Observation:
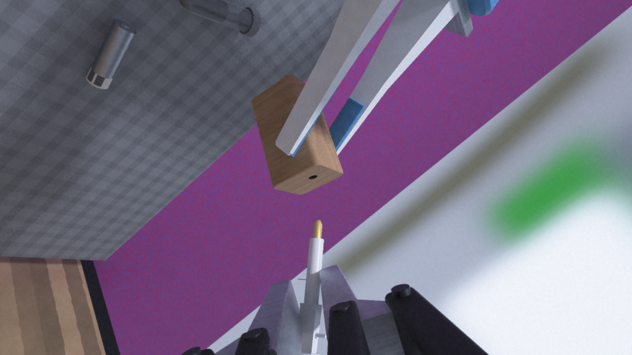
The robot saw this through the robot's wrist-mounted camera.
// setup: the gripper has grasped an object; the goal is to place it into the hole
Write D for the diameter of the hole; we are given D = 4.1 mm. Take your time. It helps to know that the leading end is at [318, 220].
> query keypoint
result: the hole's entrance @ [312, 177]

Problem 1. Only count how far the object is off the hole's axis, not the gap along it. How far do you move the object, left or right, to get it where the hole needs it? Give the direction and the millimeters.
3.0 mm right

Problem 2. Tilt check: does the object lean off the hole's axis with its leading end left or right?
Right

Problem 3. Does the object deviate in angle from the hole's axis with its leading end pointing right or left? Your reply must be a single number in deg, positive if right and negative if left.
+21

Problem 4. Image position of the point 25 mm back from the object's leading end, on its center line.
[313, 282]

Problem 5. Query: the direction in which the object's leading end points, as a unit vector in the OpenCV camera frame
[0.09, -0.94, 0.34]

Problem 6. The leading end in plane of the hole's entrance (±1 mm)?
No

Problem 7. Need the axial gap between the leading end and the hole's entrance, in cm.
1.95

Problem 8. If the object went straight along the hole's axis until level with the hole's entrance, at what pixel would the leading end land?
[306, 179]

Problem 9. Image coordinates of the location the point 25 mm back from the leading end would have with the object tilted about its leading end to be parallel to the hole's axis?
[335, 279]

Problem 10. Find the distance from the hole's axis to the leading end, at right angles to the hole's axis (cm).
0.30
